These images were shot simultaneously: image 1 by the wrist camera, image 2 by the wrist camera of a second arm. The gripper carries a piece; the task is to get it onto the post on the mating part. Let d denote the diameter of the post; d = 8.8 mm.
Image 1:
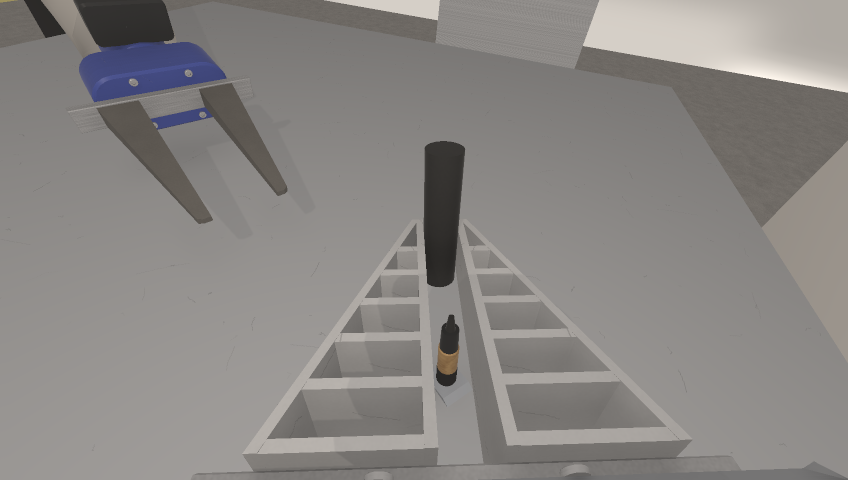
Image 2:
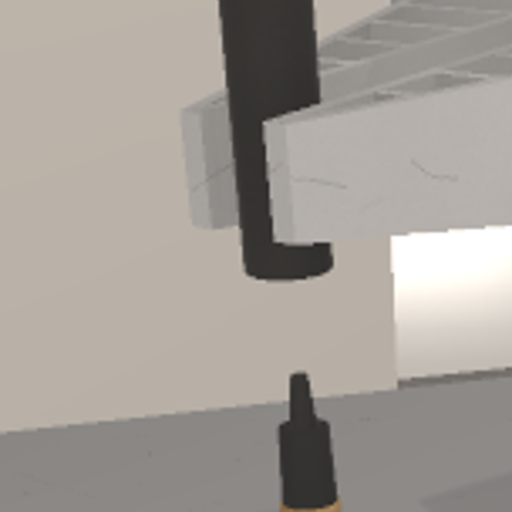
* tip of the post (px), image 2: (299, 374)
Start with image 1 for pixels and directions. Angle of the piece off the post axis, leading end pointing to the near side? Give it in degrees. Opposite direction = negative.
0
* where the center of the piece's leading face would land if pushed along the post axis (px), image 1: (437, 307)
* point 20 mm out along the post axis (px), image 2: (288, 244)
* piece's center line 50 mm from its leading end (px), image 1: (444, 163)
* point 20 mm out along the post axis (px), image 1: (454, 282)
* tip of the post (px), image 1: (451, 316)
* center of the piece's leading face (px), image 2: (289, 270)
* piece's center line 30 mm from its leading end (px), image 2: (270, 55)
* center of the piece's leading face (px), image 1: (438, 276)
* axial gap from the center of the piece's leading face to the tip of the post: 18.1 mm
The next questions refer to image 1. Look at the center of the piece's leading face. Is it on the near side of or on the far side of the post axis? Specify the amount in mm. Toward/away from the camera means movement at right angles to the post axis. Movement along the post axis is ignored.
far side, 4.8 mm
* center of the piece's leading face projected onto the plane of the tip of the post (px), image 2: (299, 390)
